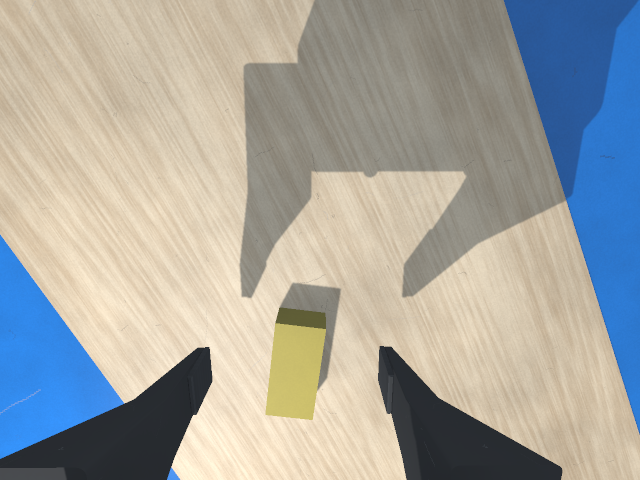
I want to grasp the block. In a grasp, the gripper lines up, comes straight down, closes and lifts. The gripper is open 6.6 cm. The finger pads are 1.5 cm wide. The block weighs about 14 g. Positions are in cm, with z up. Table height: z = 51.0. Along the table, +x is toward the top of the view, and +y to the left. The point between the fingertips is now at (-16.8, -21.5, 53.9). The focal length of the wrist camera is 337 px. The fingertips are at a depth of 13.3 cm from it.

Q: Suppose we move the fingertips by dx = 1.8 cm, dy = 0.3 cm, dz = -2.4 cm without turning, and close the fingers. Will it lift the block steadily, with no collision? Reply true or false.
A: false

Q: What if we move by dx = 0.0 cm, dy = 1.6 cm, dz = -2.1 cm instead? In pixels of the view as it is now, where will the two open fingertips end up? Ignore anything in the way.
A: (189, 336) and (334, 335)
